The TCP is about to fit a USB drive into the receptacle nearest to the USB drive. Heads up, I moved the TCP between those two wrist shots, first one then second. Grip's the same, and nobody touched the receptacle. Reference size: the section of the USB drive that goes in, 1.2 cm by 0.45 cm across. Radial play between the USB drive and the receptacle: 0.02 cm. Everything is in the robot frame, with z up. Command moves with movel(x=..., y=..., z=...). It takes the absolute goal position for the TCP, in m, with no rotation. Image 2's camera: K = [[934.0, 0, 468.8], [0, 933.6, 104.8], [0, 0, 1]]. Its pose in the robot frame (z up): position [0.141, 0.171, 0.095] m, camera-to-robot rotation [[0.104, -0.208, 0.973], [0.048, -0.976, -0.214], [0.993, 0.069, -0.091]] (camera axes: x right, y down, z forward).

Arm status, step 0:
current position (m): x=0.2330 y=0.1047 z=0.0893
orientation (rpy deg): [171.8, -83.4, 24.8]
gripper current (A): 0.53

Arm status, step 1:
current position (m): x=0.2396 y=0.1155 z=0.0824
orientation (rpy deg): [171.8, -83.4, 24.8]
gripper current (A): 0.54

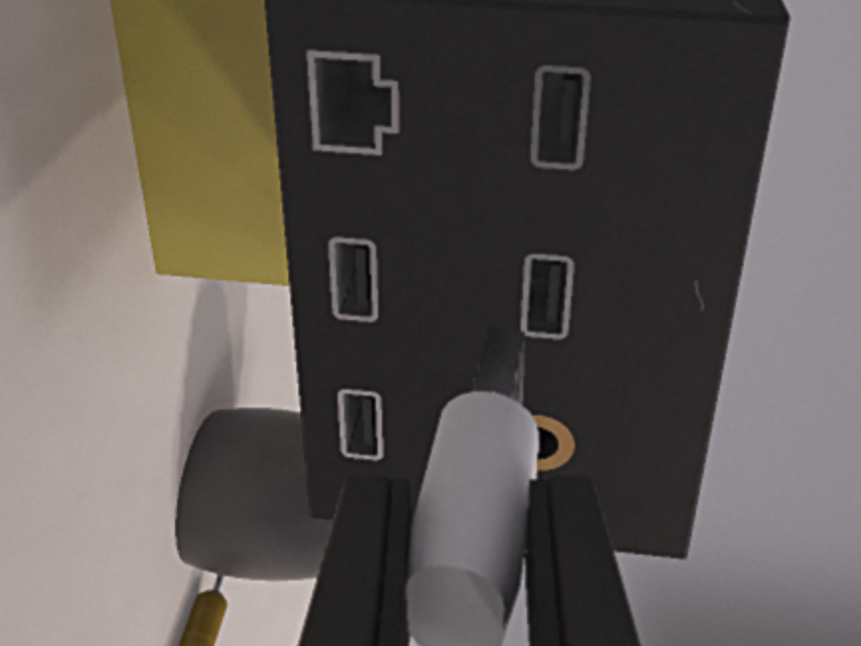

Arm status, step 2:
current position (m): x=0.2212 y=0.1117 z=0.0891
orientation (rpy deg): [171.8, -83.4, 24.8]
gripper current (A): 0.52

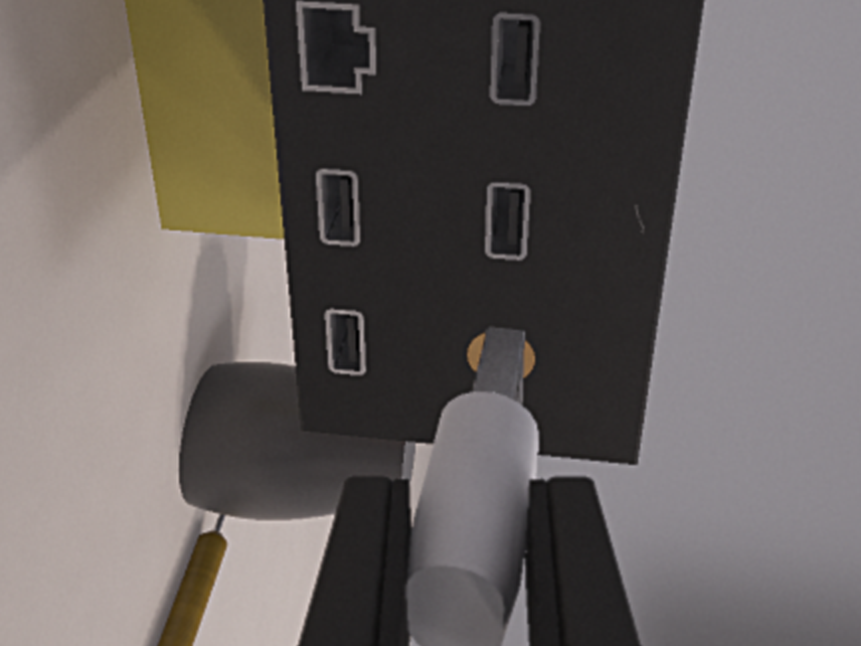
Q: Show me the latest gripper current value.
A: 0.52 A

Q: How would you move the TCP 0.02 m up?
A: movel(x=0.2212, y=0.1117, z=0.1091)
